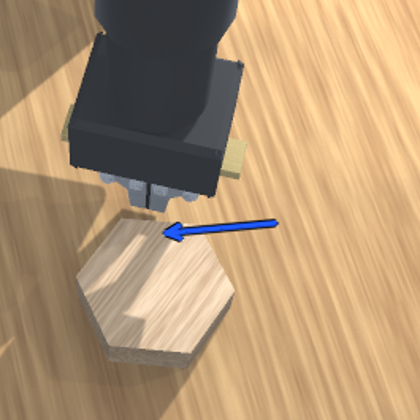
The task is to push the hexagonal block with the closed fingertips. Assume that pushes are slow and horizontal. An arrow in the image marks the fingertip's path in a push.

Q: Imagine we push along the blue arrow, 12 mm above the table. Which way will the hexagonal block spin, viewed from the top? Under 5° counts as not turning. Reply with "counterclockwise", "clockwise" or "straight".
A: counterclockwise
